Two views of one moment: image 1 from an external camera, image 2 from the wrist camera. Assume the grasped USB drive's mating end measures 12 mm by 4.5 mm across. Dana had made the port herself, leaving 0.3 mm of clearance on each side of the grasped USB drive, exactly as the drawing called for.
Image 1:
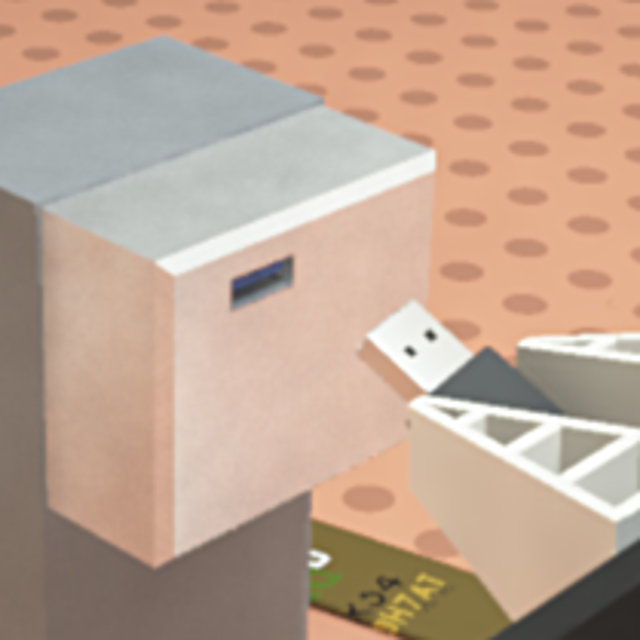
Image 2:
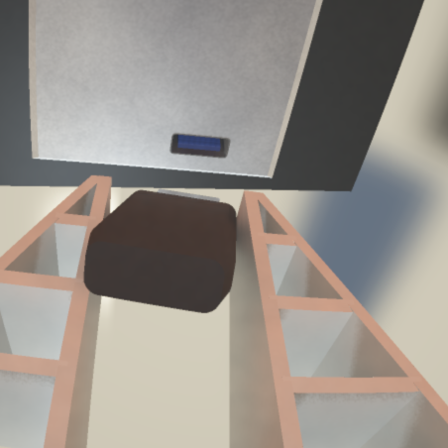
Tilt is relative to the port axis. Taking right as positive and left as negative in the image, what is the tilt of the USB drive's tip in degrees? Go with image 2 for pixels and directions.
5°

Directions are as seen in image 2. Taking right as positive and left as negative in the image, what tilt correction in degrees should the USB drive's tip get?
-5°

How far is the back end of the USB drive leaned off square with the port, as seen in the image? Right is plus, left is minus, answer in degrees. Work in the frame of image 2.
-5°

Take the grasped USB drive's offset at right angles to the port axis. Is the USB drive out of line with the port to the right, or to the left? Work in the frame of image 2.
left

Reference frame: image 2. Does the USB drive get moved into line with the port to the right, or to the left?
right

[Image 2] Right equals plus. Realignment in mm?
3.3 mm

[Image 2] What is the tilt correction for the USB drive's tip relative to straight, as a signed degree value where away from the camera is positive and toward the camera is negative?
-32°

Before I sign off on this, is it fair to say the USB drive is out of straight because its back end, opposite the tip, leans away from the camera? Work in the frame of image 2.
No

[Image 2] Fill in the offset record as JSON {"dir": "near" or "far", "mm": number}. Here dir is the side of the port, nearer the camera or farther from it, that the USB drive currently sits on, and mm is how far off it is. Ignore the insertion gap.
{"dir": "near", "mm": 1.1}

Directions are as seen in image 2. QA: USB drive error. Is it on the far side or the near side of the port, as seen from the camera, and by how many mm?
Near side, 1.1 mm
